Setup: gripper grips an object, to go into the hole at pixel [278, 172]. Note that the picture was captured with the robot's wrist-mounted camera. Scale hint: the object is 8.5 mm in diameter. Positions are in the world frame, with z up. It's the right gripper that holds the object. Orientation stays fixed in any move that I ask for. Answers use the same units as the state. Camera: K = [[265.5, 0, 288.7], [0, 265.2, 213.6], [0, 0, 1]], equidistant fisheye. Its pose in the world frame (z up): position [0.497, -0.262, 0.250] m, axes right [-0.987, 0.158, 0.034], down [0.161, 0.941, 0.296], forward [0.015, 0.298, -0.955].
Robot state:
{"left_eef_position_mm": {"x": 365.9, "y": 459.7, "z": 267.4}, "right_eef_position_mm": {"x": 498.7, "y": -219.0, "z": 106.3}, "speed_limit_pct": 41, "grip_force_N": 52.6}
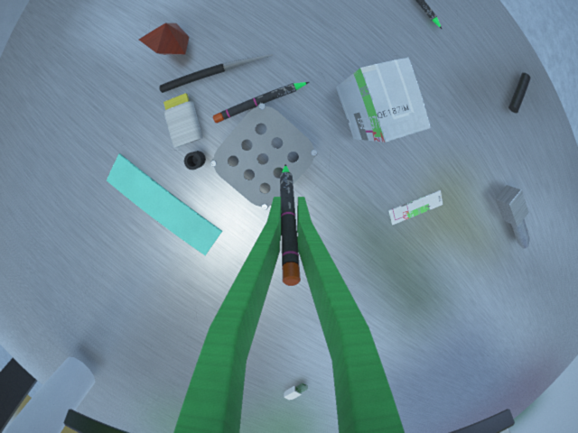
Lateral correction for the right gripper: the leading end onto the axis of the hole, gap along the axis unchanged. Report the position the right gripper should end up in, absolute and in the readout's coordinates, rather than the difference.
{"x": 505.5, "y": -208.4, "z": 106.3}

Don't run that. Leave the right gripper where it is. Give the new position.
{"x": 498.7, "y": -219.0, "z": 106.3}
